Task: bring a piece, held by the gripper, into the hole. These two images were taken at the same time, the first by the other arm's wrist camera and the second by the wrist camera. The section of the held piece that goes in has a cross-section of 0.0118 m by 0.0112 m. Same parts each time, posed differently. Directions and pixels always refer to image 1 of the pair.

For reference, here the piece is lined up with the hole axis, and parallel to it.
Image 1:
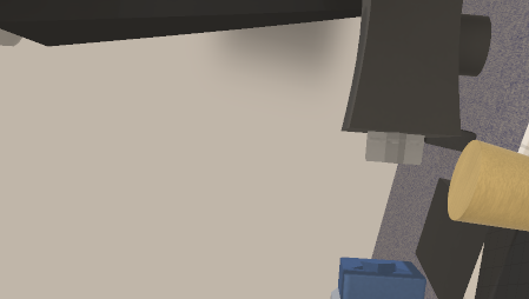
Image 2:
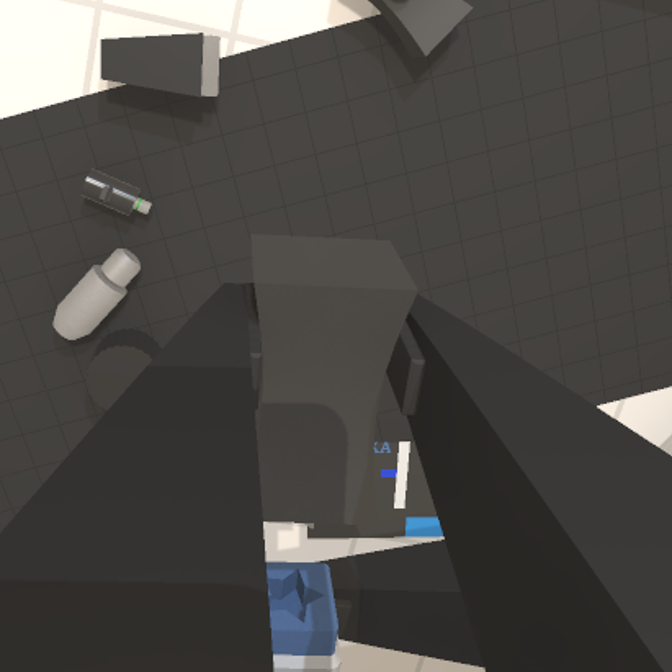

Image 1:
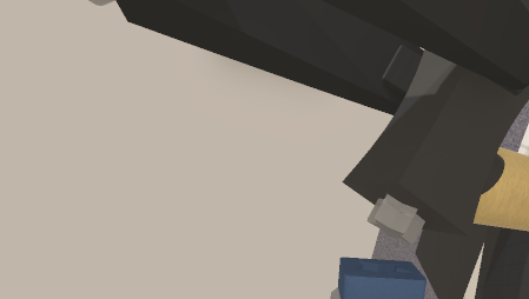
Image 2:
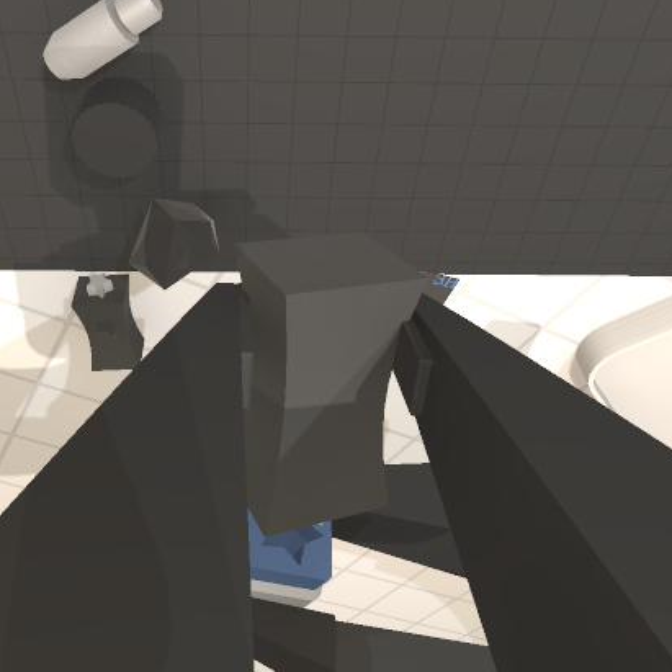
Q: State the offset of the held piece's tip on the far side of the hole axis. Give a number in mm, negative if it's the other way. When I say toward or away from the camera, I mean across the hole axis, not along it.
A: 1.3
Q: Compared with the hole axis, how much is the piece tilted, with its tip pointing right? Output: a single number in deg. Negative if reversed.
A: -23
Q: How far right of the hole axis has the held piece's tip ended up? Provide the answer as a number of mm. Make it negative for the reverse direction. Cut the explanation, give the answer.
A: 1.0
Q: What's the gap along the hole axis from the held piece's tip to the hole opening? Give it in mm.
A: 8.2 mm
